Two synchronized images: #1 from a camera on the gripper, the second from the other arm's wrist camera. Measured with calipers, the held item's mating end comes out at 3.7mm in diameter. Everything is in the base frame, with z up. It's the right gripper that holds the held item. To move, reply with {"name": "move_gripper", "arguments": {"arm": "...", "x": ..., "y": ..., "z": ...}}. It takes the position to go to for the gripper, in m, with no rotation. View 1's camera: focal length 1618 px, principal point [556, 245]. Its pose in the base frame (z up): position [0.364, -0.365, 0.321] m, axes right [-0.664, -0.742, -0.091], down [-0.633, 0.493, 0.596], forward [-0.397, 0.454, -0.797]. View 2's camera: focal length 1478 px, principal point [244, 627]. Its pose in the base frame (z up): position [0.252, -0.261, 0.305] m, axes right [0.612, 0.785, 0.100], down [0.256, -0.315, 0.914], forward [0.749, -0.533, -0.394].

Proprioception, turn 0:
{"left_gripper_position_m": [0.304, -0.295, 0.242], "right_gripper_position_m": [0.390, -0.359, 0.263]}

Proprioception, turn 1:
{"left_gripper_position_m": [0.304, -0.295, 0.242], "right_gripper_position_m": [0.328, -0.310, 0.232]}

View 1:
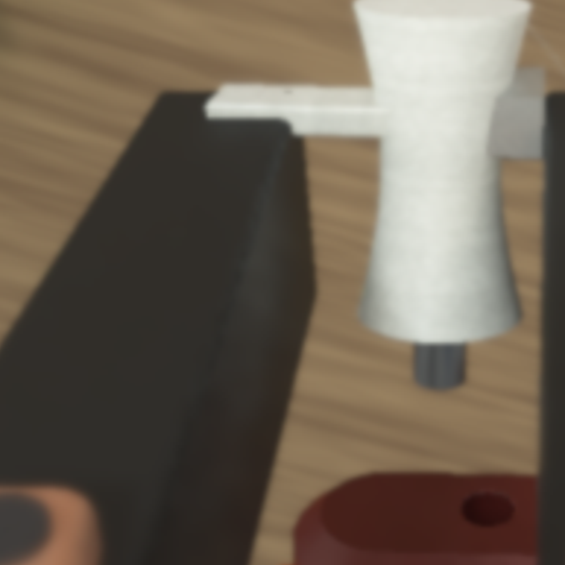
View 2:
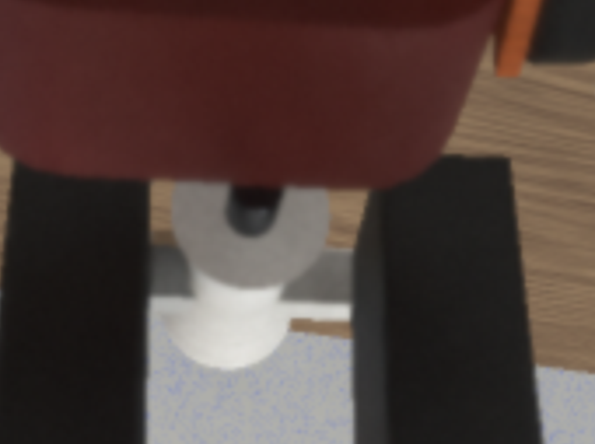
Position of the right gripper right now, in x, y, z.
[0.328, -0.310, 0.232]
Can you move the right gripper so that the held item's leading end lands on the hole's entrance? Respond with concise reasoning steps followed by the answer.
Now at [0.328, -0.310, 0.232]
Move by [-0.010, 0.004, 0.002]
x: 0.328 - 0.010 = 0.318
y: -0.310 + 0.004 = -0.306
z: 0.232 + 0.002 = 0.234
Answer: {"name": "move_gripper", "arguments": {"arm": "right", "x": 0.318, "y": -0.306, "z": 0.234}}
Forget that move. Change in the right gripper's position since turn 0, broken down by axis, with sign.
[-0.062, 0.049, -0.031]
